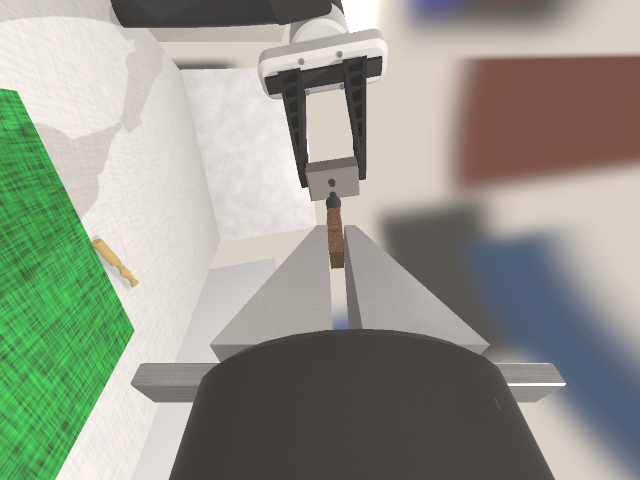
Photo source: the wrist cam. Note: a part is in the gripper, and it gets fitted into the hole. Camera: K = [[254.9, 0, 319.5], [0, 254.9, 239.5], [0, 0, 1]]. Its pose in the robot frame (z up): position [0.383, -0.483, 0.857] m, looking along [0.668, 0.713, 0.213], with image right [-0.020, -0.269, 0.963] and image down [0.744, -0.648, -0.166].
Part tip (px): (332, 195)
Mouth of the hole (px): (331, 183)
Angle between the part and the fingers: 0°
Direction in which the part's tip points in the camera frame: [0.01, -0.67, 0.75]
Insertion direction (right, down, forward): [0.00, -0.67, 0.74]
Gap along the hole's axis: 18 mm
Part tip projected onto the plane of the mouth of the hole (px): (331, 180)
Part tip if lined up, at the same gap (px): (332, 198)
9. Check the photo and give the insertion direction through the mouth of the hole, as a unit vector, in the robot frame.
[0.00, 0.96, 0.27]
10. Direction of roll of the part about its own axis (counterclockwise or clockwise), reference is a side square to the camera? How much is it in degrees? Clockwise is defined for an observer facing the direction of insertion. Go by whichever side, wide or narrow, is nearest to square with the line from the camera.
Can't tell exactly from this view: probably between 18° clockwise and 12° counterclockwise. I'd look again from closer, or from another side.
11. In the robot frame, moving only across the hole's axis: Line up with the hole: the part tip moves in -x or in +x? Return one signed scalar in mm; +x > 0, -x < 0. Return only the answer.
2
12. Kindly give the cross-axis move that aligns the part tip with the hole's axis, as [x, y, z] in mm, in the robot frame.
[2.2, 0.0, -0.1]
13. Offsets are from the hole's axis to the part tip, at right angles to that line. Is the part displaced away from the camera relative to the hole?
No
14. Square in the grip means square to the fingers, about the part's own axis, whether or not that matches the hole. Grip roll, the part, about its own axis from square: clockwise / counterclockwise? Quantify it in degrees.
Unclear from this view: probably between 10° clockwise and 20° counterclockwise. I'd look again from closer, or from another side.
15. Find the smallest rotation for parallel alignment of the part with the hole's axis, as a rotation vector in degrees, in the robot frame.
[0, 0, 0]
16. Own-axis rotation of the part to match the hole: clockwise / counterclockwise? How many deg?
Unclear from this view: somewhere between 1° clockwise and 28° counterclockwise. A closer look or another angle would help.
